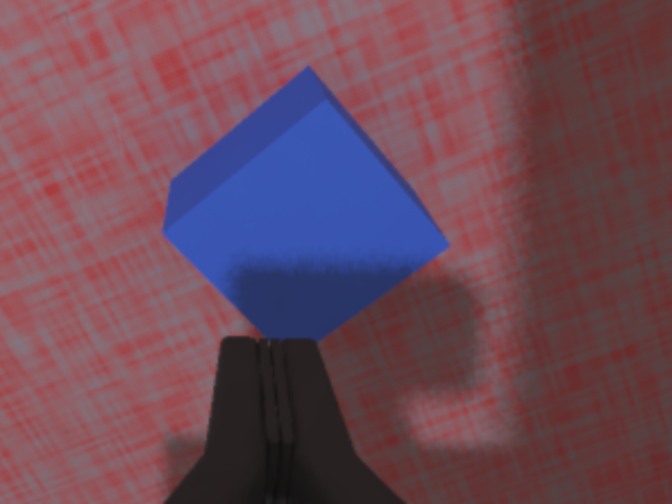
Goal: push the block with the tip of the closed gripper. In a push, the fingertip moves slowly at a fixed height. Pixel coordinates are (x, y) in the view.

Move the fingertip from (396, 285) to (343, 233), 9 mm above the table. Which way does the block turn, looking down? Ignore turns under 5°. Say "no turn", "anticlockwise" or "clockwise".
no turn
